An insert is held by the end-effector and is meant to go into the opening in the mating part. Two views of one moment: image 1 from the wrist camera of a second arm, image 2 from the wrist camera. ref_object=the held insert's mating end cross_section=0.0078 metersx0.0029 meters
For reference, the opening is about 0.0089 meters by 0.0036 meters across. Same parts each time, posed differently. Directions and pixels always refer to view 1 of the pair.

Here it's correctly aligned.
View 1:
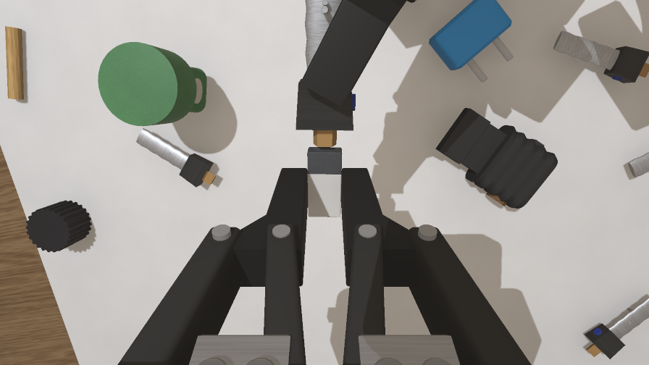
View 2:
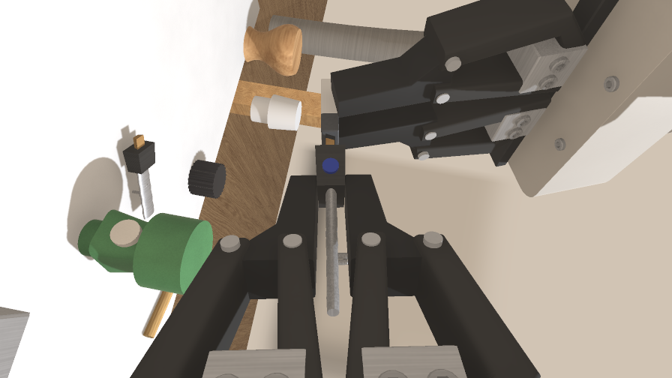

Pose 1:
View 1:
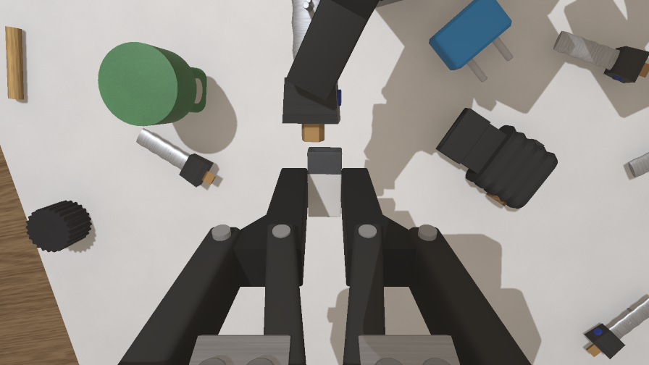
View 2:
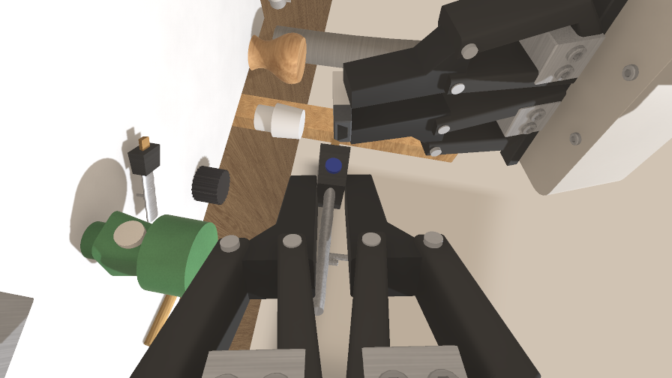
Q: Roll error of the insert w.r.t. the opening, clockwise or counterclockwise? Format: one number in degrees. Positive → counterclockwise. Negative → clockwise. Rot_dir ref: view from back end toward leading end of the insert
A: -5
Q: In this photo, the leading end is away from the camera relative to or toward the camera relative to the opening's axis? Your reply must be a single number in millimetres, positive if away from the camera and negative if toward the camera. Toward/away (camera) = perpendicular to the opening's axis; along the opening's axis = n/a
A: 2.9
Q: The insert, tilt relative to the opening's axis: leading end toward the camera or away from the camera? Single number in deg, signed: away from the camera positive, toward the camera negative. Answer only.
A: -6
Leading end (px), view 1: (312, 141)
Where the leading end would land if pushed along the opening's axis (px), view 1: (312, 146)
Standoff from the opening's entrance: 2.0 mm

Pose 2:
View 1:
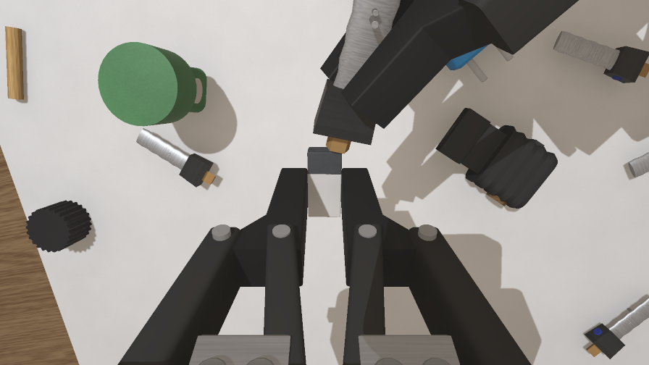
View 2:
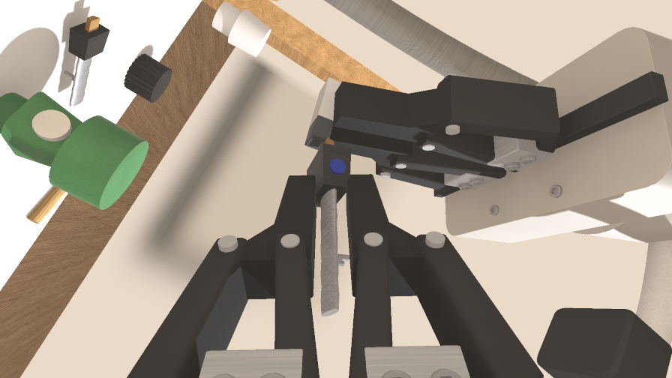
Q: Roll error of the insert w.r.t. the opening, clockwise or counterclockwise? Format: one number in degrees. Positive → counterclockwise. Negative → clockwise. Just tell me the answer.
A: 1
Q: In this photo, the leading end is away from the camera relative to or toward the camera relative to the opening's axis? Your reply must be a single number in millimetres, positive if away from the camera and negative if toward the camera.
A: -3.3
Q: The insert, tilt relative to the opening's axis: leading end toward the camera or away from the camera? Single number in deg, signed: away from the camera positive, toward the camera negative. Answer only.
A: 10
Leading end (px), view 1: (337, 150)
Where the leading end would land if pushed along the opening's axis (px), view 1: (337, 152)
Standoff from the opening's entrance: 0.9 mm
